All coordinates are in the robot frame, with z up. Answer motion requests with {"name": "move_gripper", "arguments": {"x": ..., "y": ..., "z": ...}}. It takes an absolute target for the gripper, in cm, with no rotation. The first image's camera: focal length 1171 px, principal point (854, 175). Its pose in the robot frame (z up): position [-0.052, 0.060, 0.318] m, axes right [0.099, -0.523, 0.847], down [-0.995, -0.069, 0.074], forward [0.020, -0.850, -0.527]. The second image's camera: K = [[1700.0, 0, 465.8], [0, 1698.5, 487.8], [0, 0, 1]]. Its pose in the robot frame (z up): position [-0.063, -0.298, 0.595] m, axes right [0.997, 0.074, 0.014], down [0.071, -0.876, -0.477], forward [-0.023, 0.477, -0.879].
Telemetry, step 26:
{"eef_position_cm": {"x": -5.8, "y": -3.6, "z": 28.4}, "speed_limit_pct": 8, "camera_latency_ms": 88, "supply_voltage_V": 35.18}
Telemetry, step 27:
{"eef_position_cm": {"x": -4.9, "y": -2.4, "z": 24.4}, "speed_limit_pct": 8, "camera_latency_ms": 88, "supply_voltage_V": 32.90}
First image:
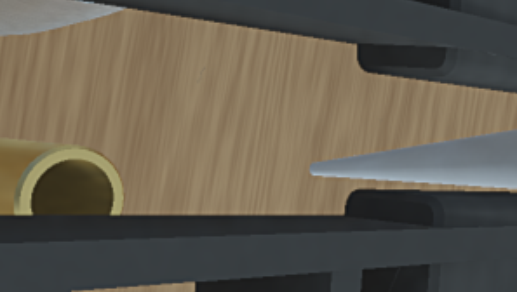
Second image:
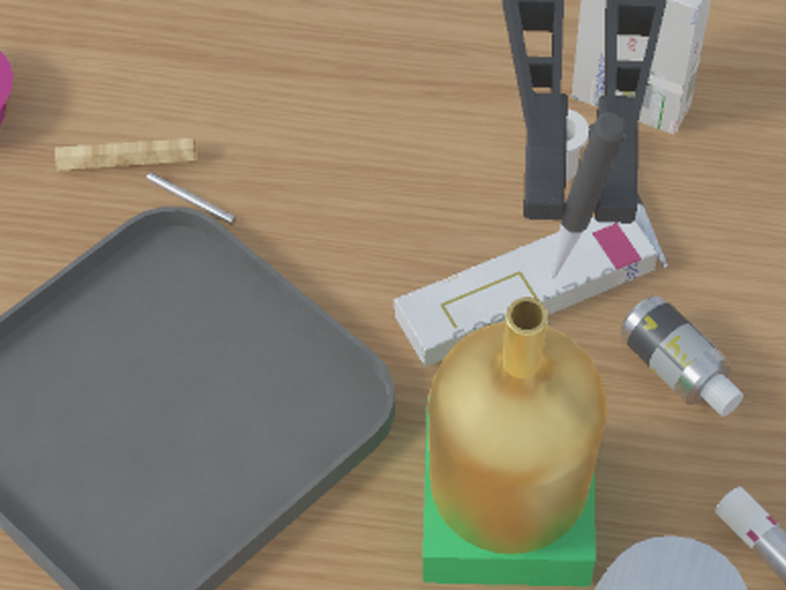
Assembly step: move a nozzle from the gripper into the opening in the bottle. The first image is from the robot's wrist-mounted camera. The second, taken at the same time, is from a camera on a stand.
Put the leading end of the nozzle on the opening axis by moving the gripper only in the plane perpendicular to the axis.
{"name": "move_gripper", "arguments": {"x": -5.5, "y": -2.1, "z": 24.5}}

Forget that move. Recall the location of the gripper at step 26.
{"x": -5.8, "y": -3.6, "z": 28.4}
